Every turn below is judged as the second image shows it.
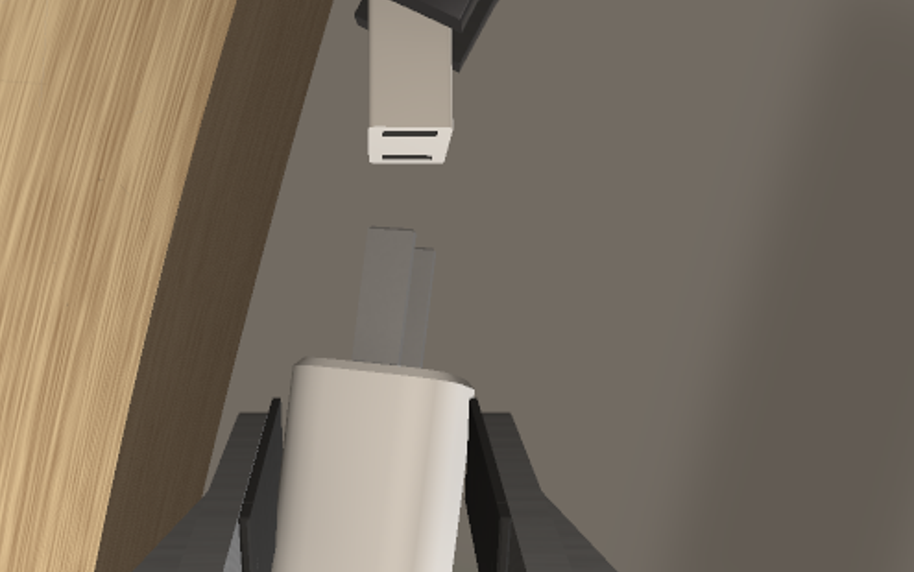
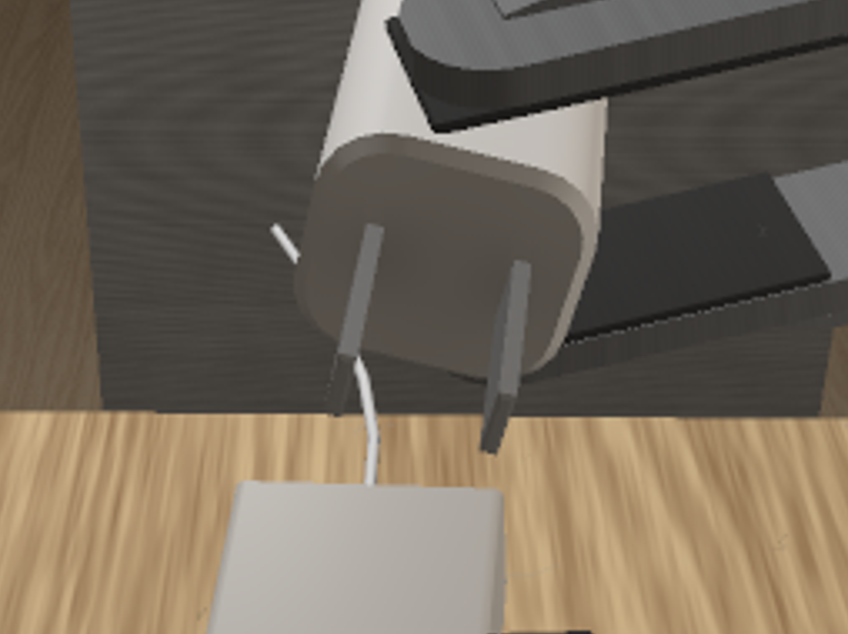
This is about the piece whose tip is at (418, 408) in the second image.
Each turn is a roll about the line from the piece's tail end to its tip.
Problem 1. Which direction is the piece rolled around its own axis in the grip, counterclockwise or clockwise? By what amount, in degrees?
Clockwise, 15°
